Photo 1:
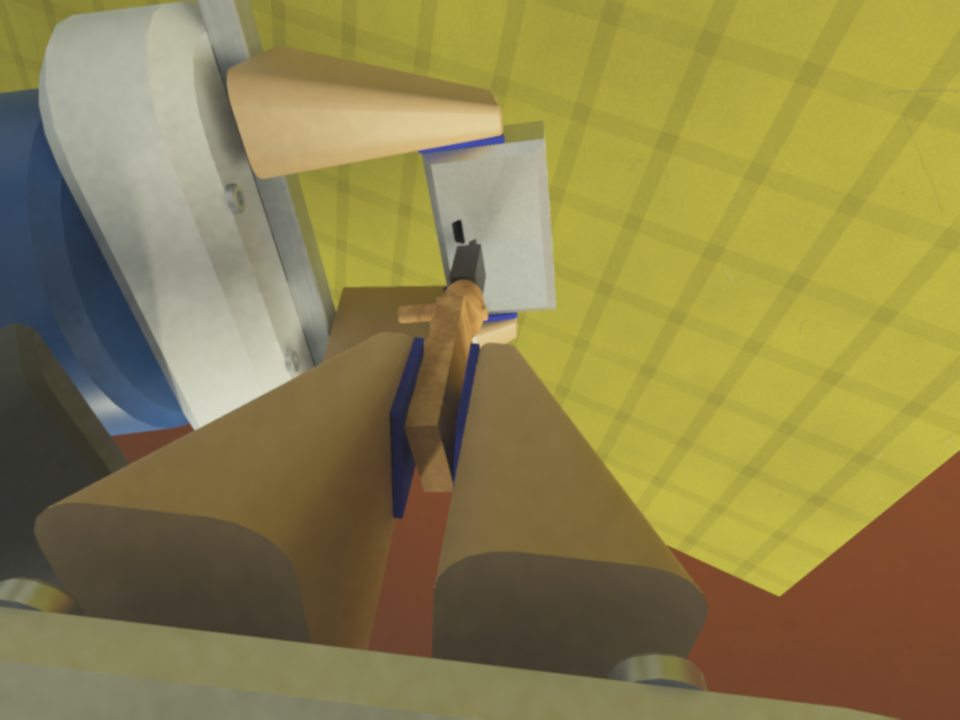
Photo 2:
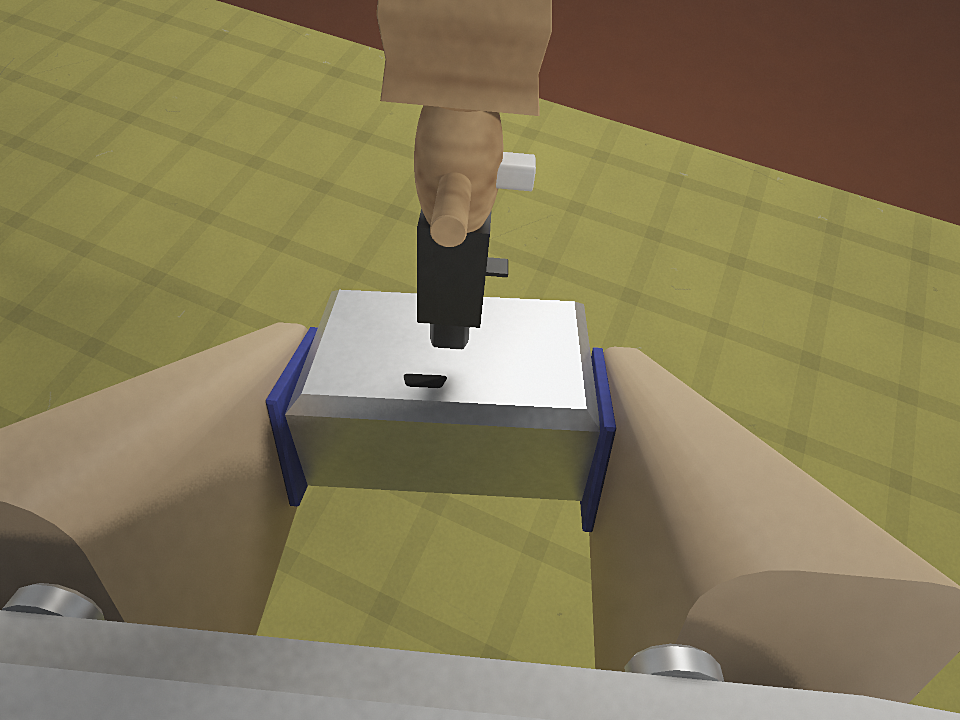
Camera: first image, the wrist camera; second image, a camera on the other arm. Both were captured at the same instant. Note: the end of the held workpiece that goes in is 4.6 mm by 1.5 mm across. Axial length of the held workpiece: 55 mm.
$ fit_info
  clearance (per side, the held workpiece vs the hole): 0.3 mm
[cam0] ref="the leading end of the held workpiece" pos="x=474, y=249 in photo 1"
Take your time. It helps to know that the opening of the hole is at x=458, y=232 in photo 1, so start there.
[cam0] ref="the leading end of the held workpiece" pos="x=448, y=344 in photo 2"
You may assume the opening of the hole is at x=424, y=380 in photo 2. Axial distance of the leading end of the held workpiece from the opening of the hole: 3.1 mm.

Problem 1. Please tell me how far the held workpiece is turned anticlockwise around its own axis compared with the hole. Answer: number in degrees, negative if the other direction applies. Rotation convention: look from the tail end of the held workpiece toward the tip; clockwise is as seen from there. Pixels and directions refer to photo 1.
0
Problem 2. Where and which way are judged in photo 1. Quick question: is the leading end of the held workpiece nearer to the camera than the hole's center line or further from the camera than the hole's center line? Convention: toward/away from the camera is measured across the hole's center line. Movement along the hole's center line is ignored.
further
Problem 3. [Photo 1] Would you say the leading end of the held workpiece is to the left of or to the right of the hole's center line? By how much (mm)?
right, 3.9 mm
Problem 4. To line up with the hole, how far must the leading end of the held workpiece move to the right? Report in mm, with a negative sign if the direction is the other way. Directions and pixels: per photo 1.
-3.9
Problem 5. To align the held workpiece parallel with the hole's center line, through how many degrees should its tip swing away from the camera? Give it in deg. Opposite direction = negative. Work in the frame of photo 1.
3
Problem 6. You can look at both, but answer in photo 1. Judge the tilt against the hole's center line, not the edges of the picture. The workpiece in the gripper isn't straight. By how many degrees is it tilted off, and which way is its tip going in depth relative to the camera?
3°, tip toward the camera
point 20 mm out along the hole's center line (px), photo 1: x=444, y=278
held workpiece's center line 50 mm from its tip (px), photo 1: x=437, y=429
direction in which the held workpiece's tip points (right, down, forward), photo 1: [0.09, -0.62, 0.78]
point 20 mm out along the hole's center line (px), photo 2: x=416, y=231
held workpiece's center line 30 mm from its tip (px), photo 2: x=463, y=71
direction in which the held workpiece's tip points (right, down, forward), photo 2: [-0.07, 0.70, 0.71]
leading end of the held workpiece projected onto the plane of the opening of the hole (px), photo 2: x=448, y=363
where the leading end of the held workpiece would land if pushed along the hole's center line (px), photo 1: x=475, y=242
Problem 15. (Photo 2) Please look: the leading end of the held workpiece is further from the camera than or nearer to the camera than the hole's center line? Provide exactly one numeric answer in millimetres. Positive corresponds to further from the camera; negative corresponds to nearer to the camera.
2.8
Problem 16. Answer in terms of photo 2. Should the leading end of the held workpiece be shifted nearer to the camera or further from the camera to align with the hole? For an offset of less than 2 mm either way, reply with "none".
nearer
